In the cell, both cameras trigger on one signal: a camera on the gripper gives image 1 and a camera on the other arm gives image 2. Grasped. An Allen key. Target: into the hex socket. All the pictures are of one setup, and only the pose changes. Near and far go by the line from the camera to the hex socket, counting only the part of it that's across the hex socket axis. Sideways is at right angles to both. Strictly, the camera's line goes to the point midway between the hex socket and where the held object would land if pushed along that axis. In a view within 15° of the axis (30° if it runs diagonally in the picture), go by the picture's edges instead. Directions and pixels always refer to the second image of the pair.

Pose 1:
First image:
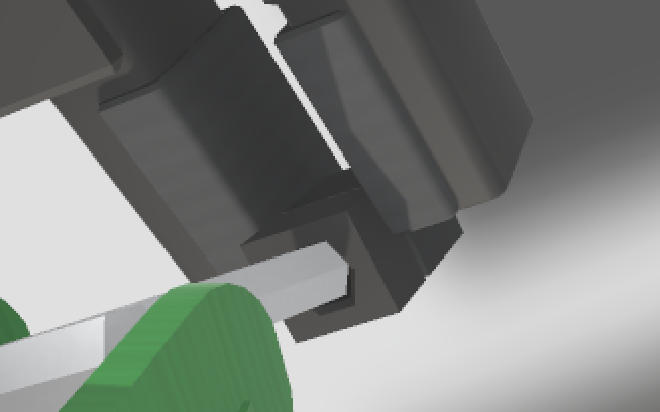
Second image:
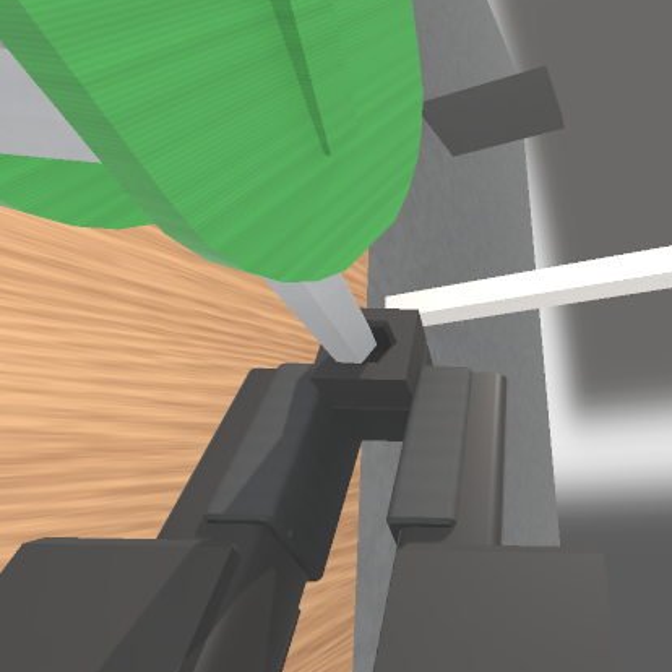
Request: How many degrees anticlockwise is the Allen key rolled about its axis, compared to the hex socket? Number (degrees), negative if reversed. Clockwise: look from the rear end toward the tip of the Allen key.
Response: 0
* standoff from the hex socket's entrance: 0.8 mm

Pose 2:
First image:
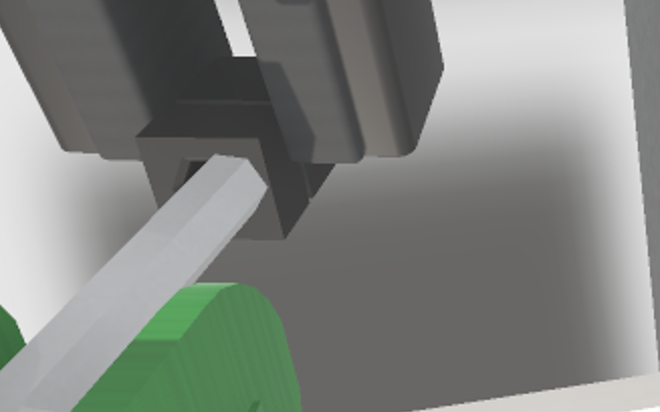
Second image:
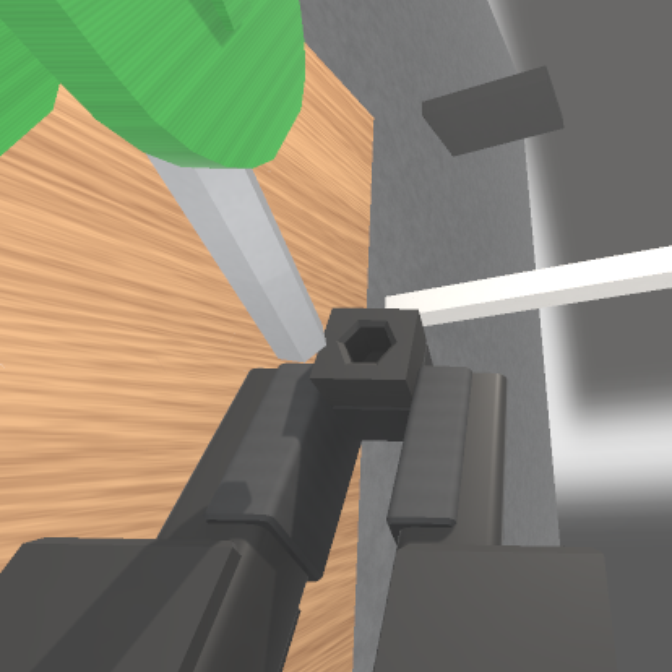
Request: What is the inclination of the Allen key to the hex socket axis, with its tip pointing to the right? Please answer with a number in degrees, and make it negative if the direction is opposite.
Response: -3
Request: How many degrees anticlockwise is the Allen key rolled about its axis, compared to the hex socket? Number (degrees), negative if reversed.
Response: -6
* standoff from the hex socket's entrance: 5.8 mm

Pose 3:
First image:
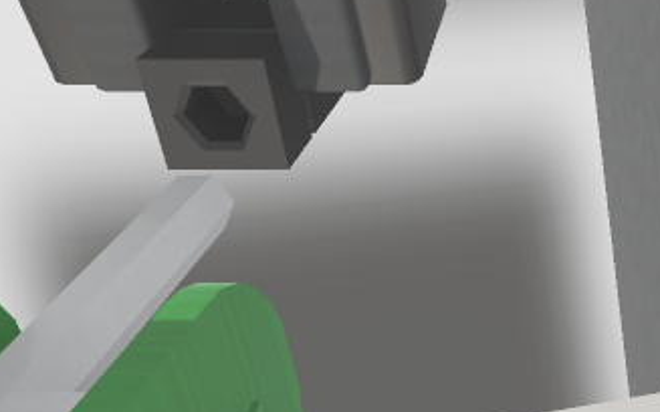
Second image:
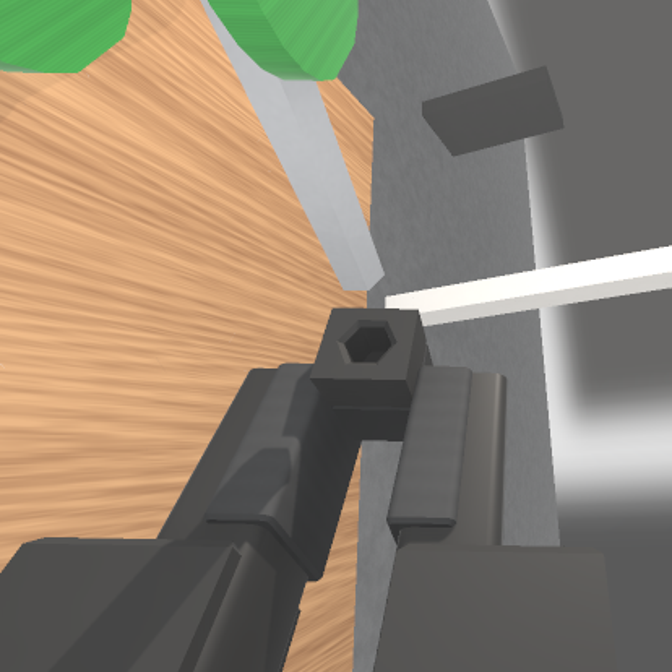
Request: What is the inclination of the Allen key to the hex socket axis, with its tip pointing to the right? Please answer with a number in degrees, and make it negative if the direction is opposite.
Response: 1
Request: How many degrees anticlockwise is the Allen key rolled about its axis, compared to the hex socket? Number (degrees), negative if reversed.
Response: 0
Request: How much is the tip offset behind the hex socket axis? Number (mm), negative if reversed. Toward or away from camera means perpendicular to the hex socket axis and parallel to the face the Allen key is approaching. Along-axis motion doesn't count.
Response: 5.0
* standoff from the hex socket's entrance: 7.6 mm

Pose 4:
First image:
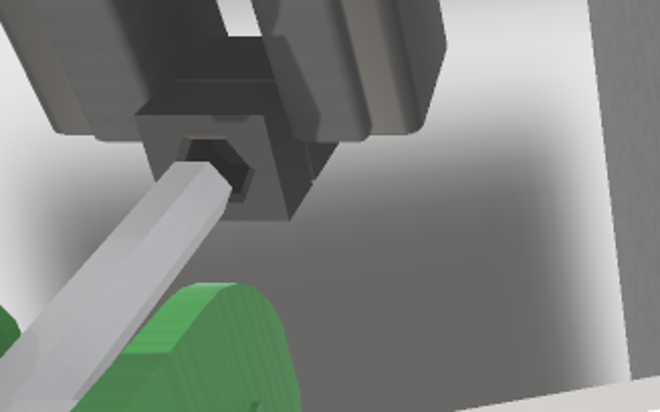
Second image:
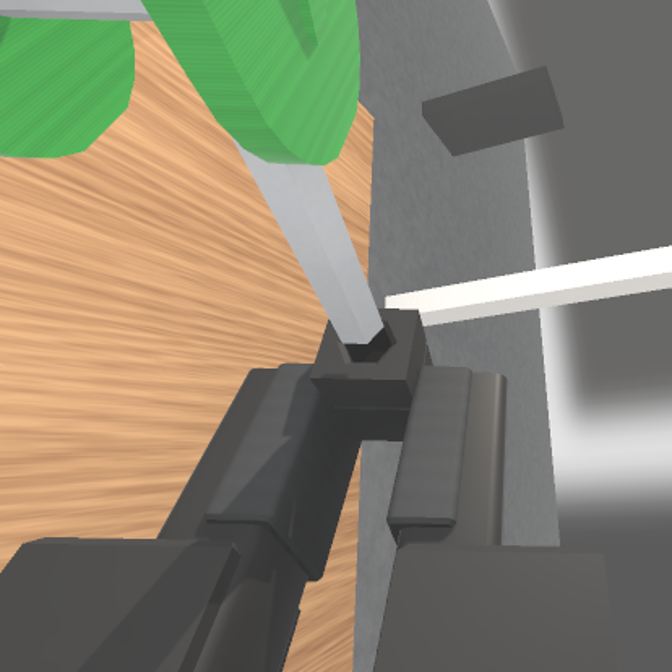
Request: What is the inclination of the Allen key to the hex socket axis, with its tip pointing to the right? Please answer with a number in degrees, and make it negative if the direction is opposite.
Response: 0
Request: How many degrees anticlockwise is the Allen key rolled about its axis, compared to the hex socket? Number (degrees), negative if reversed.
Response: 0
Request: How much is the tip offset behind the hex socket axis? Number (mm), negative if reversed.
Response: 0.0
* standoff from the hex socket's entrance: 3.6 mm
